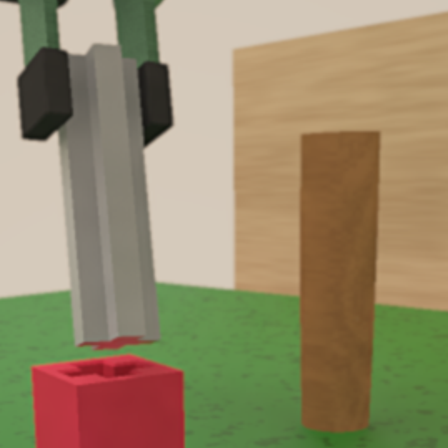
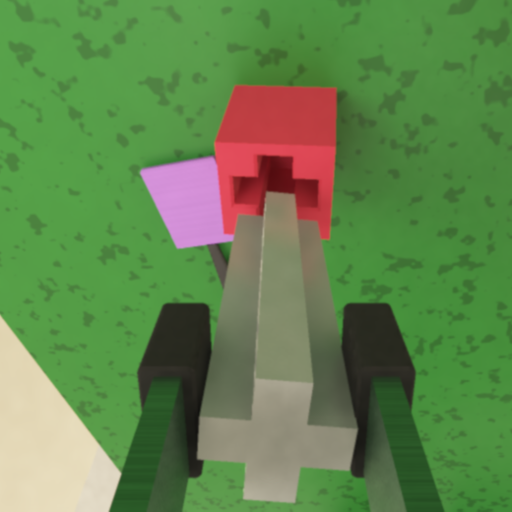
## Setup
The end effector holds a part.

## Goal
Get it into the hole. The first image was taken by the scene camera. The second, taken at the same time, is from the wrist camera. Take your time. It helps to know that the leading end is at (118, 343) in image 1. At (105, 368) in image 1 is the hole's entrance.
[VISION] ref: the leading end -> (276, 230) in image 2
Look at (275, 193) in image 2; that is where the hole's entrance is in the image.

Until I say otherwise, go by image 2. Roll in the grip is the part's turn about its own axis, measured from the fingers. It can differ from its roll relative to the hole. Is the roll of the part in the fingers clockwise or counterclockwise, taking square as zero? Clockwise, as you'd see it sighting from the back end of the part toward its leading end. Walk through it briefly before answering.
Across its leading end, its midline runs from (236, 226) to (315, 234)
Square in the fingers, that would run from (236, 230) to (316, 230)
So it's rolled about 6° clockwise
=> clockwise

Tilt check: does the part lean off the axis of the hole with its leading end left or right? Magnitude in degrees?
left, 3°

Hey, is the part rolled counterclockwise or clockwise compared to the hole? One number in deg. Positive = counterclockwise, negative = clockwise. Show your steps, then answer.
Across its leading end, its midline runs from (236, 226) to (315, 234)
Matched to the hole, that would run from (236, 230) to (316, 230)
So it's rolled about 6° clockwise
=> -6

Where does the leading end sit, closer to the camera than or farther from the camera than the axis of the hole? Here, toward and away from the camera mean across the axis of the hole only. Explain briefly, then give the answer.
Image 2: leading end at (276, 230), hole at (275, 193)
Image 1: leading end at (118, 343), hole at (105, 368)
Let g be the gap along the axis, d the offset away from image 2's camera, and s the offset to the right in image 2
s ≈ 2.0 mm
In image 2 it looks 10.6 mm out along the axis: 0.59 g + 0.81 d - 0.01 s = 10.6
In image 1 it looks 7.2 mm out along the axis: 0.98 g - 0.18 d + 0.06 s = 7.2
Solving: g = 8.5 mm, d = 6.9 mm
=> farther

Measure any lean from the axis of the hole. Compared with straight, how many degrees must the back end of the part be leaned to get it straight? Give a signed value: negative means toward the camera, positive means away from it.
+18°

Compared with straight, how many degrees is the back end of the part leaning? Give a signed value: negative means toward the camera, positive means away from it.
-18°
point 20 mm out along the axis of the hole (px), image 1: (102, 301)
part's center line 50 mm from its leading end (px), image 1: (103, 174)
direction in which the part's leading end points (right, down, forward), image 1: [0.09, 0.99, -0.06]
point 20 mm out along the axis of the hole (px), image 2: (268, 237)
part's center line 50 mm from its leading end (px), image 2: (276, 321)
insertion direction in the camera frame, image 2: [0.09, -0.64, 0.77]
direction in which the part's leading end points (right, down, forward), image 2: [0.00, -0.38, 0.93]
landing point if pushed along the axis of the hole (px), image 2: (279, 212)
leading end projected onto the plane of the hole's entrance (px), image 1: (119, 371)

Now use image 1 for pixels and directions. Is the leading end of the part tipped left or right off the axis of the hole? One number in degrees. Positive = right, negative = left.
3

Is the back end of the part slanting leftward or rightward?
It slants leftward.

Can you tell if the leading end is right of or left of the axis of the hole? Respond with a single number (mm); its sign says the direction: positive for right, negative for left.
4.0

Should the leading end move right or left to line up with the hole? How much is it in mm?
left, 4.0 mm
